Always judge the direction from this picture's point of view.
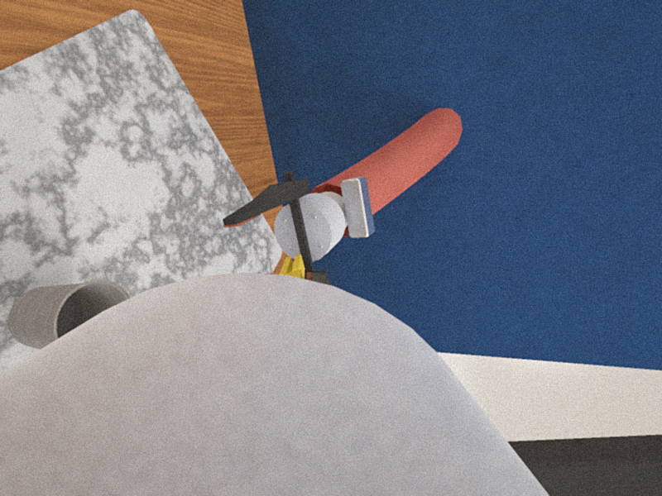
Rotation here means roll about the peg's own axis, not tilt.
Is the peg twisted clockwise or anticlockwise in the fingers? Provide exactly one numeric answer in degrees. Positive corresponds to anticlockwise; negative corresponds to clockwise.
14
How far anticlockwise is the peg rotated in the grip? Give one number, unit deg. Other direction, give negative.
14
